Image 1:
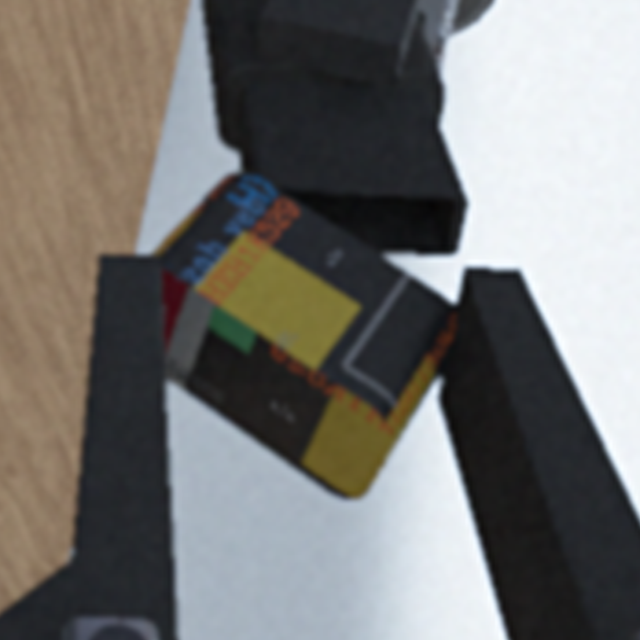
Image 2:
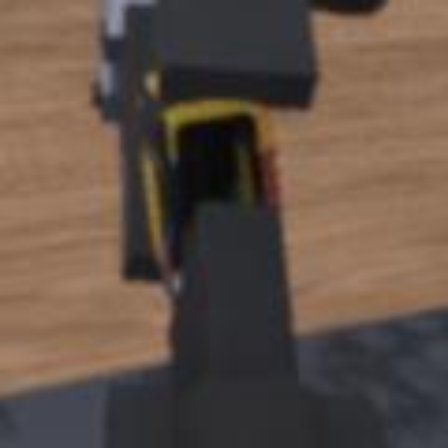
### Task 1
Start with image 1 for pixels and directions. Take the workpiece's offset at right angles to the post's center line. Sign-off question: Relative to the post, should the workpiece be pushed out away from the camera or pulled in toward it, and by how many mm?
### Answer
Out away from the camera, 4 mm
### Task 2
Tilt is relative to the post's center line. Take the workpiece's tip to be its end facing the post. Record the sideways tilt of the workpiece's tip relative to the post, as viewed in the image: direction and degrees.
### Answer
Right, 33°
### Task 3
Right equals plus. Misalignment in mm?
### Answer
-5 mm
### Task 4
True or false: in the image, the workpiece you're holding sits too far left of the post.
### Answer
True
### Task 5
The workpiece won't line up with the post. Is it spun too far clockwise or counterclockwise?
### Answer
It's spun 11° too far clockwise.
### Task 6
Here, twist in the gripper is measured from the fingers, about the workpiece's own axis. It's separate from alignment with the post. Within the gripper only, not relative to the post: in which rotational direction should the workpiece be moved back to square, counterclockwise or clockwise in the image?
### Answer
Counterclockwise
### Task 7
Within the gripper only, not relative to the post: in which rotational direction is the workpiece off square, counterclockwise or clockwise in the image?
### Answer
Clockwise
